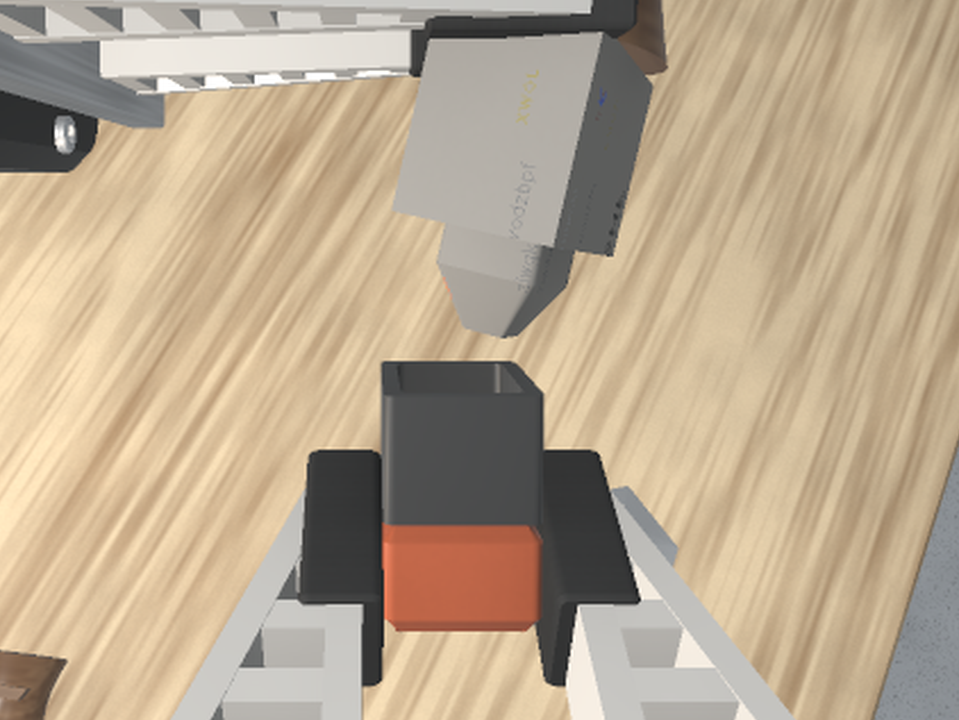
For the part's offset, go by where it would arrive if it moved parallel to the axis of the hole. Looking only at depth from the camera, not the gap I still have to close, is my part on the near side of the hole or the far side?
It's on the far side.
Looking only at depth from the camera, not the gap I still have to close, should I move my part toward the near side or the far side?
Toward the near side.
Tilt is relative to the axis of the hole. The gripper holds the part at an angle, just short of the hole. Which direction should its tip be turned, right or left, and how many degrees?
Right, 12 degrees
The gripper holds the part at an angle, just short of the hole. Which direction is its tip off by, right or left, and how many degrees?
Left, 12 degrees
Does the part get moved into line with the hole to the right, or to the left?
left
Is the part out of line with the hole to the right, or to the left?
right
